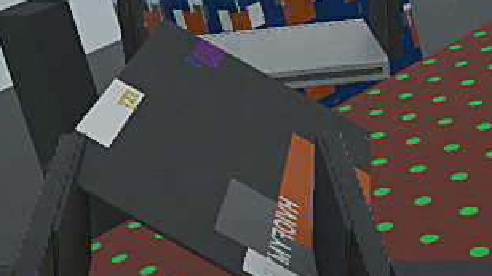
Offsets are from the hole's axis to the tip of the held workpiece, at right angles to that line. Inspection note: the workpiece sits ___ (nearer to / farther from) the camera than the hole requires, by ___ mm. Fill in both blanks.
Nearer to, 3 mm
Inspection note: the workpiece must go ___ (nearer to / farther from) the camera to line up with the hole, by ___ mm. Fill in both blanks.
Farther from, 3 mm
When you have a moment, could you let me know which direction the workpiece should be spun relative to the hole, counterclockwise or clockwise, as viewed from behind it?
Counterclockwise
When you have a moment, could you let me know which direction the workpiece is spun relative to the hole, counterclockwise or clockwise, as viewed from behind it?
Clockwise
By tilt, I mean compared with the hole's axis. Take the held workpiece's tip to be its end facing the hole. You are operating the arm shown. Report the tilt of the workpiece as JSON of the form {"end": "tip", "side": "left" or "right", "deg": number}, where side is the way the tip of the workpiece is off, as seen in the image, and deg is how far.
{"end": "tip", "side": "right", "deg": 10}
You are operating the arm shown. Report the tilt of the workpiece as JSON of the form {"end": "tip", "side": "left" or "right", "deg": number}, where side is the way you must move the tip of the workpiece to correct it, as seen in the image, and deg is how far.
{"end": "tip", "side": "left", "deg": 10}
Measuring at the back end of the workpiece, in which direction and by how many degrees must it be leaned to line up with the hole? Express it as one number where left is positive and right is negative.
-10°
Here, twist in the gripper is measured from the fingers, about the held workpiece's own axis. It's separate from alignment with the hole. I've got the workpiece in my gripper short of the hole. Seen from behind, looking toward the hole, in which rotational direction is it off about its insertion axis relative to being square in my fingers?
Clockwise
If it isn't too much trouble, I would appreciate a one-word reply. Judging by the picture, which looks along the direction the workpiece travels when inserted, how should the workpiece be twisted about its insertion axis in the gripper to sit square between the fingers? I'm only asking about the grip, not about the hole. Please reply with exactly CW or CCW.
CCW
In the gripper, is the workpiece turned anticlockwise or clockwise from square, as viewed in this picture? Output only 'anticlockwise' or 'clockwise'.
clockwise
